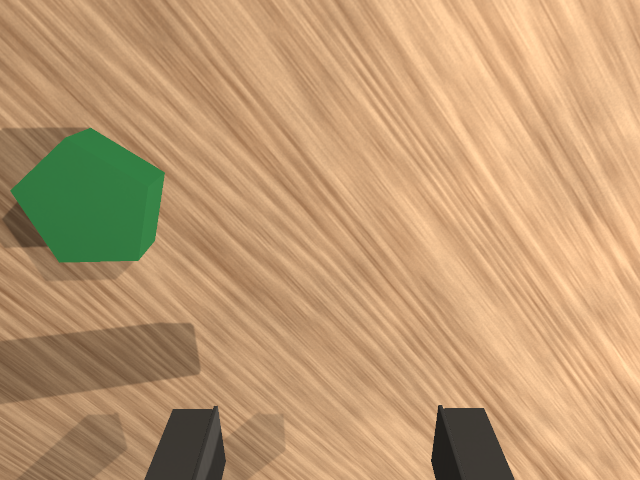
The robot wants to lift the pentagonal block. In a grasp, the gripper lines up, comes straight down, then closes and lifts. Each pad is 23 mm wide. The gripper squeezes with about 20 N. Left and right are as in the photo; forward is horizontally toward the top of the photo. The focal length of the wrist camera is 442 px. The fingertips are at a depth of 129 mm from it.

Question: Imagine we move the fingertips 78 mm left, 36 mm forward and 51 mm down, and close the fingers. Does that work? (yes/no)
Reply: yes

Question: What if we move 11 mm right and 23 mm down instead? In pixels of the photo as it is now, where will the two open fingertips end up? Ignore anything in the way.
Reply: [267, 379] and [450, 378]

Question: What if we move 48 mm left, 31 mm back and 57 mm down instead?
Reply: [147, 378] and [287, 378]

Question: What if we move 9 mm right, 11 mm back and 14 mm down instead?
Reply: [261, 423] and [448, 423]
